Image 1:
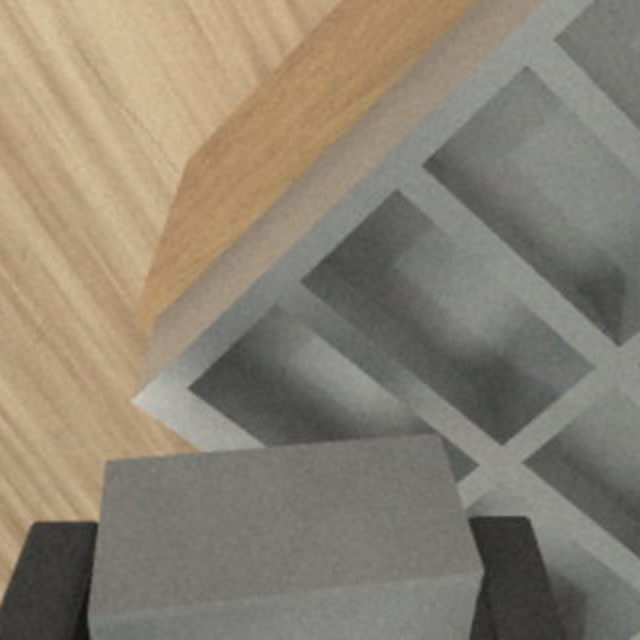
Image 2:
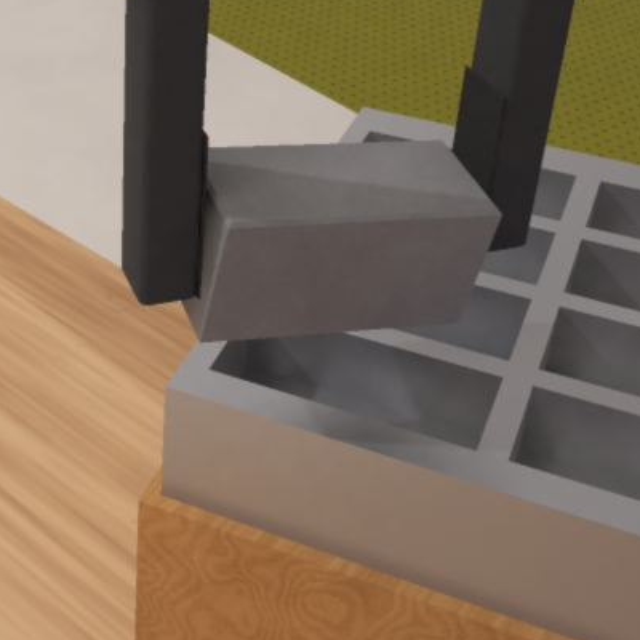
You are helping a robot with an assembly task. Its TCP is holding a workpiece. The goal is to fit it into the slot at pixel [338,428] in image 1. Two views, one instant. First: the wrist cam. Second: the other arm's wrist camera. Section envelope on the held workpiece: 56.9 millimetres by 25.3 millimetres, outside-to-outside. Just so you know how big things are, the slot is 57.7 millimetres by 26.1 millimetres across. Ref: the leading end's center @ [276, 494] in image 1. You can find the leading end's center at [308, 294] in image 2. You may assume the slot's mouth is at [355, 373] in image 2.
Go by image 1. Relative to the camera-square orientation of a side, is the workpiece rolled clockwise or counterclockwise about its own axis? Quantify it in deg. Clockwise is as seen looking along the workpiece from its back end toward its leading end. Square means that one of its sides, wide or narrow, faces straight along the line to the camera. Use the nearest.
5.1° clockwise

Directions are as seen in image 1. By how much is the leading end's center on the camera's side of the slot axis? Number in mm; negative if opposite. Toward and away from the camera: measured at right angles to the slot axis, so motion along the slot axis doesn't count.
2.7

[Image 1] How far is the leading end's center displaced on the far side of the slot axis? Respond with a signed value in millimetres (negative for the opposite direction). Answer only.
-2.7

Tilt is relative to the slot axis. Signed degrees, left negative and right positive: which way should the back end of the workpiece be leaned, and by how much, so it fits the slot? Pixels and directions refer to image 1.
-6.1°

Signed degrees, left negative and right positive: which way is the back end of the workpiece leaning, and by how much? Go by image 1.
+6.1°

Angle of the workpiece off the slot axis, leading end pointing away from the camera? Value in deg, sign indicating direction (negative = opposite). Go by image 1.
-7.2

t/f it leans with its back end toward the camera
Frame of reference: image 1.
false

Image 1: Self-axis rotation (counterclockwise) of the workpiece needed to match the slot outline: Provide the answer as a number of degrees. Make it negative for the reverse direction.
-41.6

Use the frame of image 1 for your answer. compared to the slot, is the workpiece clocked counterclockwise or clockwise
counterclockwise

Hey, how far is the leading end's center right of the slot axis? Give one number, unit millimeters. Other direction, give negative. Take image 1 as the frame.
-11.8

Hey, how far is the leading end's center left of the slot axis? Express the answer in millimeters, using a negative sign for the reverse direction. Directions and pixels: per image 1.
11.8
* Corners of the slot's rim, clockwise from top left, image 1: [186, 388], [276, 302], [480, 464], [392, 538]
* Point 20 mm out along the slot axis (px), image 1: [342, 498]
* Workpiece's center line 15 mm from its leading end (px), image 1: [284, 567]
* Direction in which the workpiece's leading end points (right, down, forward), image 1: [-0.18, -0.47, 0.87]
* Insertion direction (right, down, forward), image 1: [-0.07, -0.36, 0.93]
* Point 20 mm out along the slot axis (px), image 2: [365, 297]
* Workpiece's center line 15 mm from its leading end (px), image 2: [325, 237]
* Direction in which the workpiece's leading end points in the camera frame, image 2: [-0.14, 0.81, 0.58]
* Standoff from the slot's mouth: 21.5 mm
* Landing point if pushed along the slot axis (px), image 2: [299, 375]
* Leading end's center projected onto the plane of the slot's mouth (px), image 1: [279, 418]

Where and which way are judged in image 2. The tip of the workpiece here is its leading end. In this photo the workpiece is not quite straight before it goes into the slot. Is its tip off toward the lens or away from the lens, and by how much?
Away from the lens, 3.2°

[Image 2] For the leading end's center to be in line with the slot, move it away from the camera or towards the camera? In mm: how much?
3.6 mm away
